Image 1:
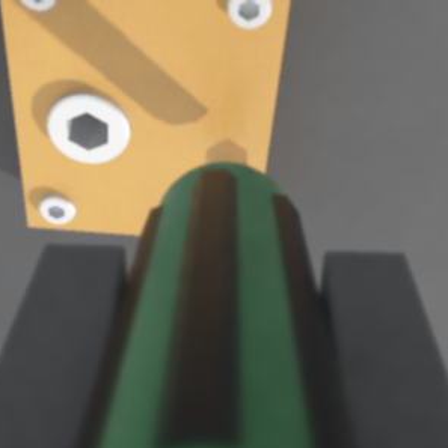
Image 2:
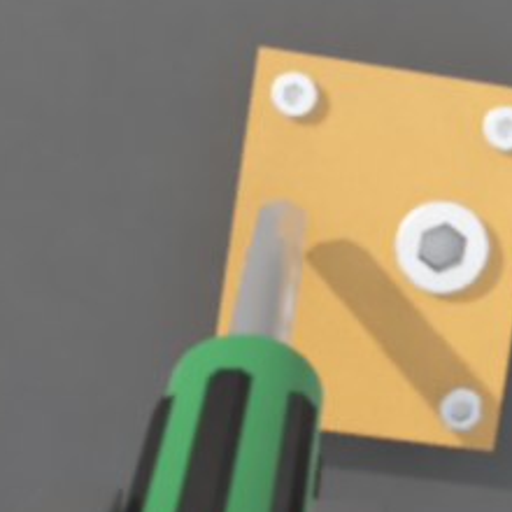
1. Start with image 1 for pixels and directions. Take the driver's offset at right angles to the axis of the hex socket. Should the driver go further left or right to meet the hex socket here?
left
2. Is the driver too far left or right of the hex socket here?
right
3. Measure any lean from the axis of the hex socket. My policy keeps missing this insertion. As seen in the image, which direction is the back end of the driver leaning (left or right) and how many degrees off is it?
Left, 3 degrees
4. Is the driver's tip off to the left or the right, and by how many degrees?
The right, 3°
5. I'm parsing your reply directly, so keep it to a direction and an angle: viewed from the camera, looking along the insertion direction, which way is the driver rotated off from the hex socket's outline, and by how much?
counterclockwise 4°
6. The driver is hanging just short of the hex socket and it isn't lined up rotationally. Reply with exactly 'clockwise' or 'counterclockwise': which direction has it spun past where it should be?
counterclockwise
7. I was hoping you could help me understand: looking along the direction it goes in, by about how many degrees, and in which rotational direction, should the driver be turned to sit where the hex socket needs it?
4° clockwise
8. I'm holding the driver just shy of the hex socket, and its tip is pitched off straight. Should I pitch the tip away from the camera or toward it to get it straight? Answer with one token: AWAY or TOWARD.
TOWARD
